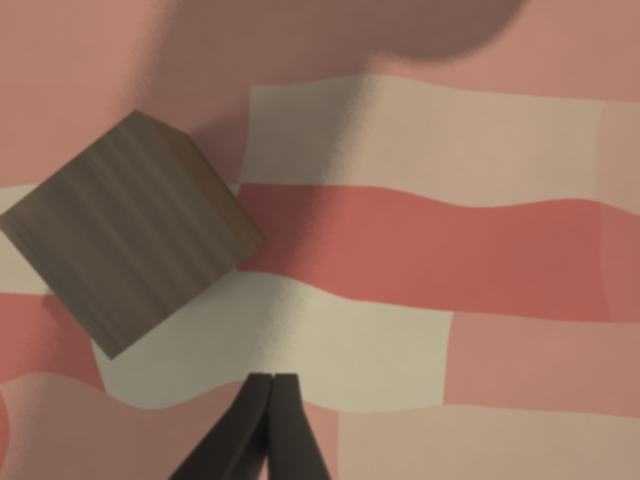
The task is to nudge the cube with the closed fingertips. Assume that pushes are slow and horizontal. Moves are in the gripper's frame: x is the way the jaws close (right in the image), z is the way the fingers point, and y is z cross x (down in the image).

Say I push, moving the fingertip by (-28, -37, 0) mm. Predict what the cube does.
It slides along with almost no turn.

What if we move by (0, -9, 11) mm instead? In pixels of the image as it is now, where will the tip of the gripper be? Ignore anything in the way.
(276, 357)

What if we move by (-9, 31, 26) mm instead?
(252, 444)

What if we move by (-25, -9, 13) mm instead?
(201, 352)

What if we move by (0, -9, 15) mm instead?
(277, 354)

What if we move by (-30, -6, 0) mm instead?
(175, 377)

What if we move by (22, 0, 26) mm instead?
(339, 366)

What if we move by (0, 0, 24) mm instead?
(278, 368)
